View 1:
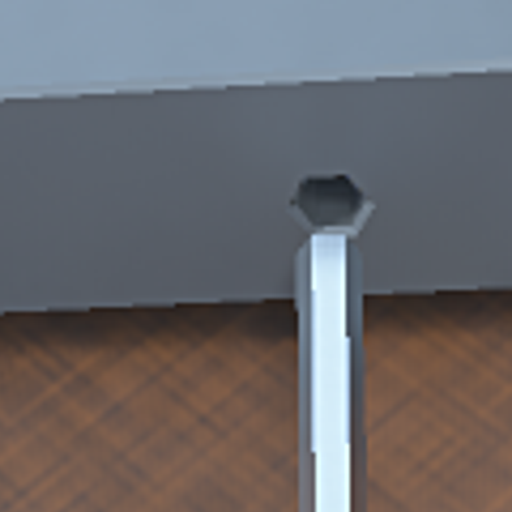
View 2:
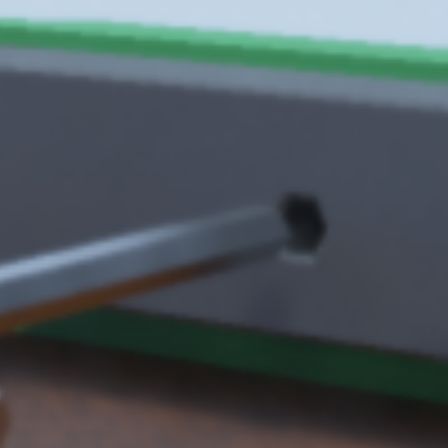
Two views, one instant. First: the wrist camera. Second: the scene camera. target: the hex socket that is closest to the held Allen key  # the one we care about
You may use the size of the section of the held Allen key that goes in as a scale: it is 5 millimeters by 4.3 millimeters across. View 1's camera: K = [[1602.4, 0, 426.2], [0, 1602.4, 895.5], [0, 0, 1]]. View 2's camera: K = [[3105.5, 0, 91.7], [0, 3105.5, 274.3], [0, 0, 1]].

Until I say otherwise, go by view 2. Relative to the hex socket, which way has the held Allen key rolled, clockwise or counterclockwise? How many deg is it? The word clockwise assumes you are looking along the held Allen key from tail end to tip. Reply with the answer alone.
clockwise, 5°
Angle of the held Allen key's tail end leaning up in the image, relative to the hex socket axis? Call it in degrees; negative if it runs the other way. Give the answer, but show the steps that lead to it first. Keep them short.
Tip at (269, 230)
30 mm back along its center line: (48, 287)
If it were straight, that would be at (42, 245)
The difference has a component of 41.9 px down in the image
At about 12.5 px/mm, that's 41.9 / 12.5 = 3.4 mm
Its tail end leans asin(3.4 / 30) = 7° that way, so its tip points up in the image
Final answer: -7
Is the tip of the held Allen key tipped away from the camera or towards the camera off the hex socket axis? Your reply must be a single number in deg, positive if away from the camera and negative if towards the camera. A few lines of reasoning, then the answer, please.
If it were straight, the held Allen key would be seen about 37° from end-on
It's seen about 37° from end-on
Its tail end leans 37 - 37 = 0°
Final answer: 0
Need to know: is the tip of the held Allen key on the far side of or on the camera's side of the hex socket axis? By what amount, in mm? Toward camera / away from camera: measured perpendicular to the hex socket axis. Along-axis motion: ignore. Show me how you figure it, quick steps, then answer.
View 2: tip at (269, 230), hex socket at (298, 227)
View 1: tip at (329, 250), hex socket at (330, 207)
Let g be the gap along the axis, d the offset away from view 2's camera, and s the offset downward in view 2
s ≈ 0.1 mm
In view 2 it looks 2.6 mm out along the axis: 0.6 g + 0.8 d = 2.6
In view 1 it looks 0.0 mm across the axis (right is positive): -0.96 d + 0.29 s = 0.0
Solving: g = 4.3 mm, d = 0.0 mm
Final answer: 0.0 mm
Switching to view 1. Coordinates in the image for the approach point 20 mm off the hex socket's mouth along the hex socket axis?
(324, 411)
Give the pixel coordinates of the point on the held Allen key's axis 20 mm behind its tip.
(333, 477)
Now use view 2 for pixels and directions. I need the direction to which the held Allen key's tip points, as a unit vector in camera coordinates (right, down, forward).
[0.63, -0.16, 0.76]
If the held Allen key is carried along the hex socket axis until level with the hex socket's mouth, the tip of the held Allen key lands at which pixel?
(298, 228)
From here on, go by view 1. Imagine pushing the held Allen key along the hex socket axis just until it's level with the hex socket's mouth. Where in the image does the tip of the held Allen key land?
(330, 208)
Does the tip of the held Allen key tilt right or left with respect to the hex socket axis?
left
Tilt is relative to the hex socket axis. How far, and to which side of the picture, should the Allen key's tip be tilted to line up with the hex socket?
2° to the right
